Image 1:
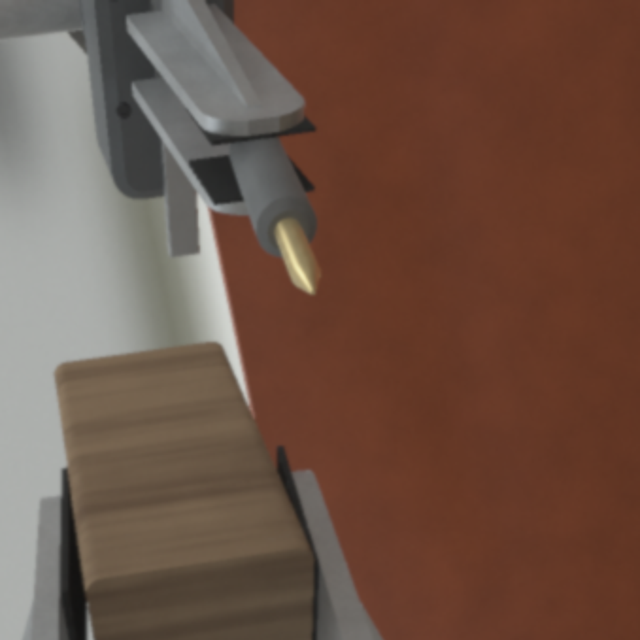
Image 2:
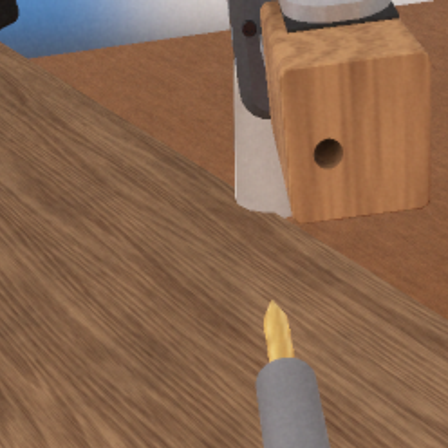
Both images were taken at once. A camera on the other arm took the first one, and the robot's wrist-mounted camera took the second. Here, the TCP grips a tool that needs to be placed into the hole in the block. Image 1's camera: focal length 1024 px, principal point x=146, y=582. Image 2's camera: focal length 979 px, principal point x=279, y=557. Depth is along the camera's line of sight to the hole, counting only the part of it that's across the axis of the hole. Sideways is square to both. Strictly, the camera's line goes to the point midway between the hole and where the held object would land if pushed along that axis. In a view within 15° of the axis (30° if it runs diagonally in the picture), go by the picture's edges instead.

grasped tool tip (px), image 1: x=313, y=292
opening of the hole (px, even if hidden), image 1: x=150, y=391
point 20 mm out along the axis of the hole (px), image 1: x=136, y=342
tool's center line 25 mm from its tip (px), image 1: x=291, y=239
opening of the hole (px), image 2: x=328, y=154
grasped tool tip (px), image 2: x=272, y=301
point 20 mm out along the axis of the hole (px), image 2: x=340, y=188
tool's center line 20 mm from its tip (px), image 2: x=280, y=352
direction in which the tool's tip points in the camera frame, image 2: [-0.09, -0.71, 0.70]
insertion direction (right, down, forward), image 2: [-0.08, -0.64, 0.76]
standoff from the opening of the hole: 0 mm
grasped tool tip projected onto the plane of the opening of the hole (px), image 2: x=272, y=301
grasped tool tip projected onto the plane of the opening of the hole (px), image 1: x=313, y=293
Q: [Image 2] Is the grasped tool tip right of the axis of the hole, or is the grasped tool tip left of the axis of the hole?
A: left
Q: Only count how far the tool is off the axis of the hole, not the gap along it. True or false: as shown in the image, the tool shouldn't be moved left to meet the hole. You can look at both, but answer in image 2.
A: True
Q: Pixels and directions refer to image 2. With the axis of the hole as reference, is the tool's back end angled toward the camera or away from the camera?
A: away
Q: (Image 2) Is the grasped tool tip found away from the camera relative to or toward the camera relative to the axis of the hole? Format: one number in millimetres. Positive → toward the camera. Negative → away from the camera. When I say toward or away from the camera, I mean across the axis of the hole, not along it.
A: -28
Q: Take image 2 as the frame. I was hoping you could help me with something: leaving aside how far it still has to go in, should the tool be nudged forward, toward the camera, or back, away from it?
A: forward
